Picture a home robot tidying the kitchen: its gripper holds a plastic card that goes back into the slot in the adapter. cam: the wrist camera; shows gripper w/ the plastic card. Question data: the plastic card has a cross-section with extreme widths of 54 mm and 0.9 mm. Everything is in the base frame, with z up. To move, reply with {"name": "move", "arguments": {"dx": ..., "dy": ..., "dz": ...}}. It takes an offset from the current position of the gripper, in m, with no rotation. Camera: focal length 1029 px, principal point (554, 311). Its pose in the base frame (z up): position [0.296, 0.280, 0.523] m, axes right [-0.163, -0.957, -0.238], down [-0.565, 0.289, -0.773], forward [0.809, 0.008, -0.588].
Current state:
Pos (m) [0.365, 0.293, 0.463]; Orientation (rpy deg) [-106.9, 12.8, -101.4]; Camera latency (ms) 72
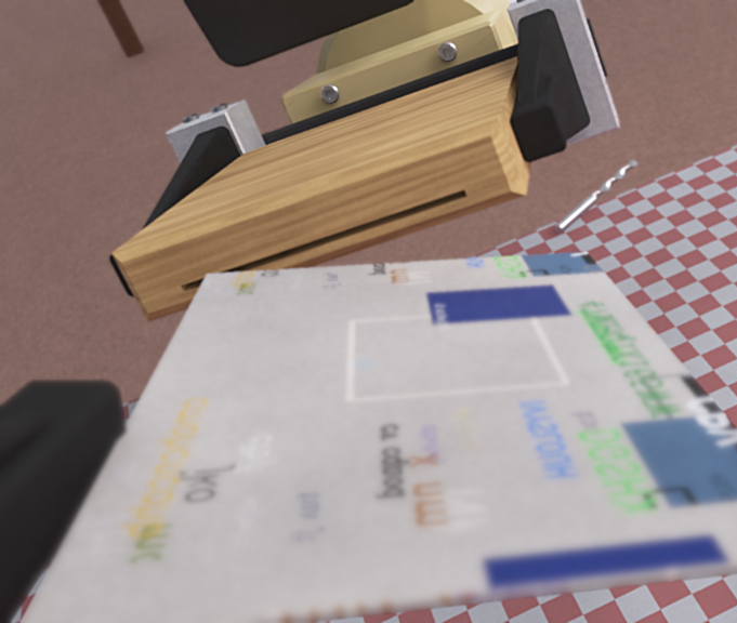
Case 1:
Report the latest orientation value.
[-106.9, 12.8, -101.4]
